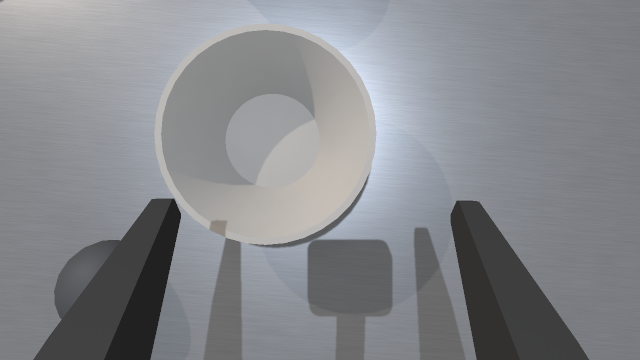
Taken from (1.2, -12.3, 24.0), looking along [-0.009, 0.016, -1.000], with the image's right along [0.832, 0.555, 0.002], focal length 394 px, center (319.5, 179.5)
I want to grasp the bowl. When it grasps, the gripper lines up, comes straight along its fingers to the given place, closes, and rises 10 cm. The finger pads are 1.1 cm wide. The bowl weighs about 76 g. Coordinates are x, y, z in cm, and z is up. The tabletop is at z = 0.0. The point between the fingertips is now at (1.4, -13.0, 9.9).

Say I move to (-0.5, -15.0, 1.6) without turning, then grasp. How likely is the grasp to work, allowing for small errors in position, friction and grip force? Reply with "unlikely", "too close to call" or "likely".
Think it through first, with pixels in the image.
Open fingertips: (181, 210) and (354, 211)
Their height above the table: 1.6 cm
Way in: clear.
The fingers overlap it by 2.5 cm from their tips.
They meet a corner or a slope.
That's too steep for friction to hold.
Answer: unlikely
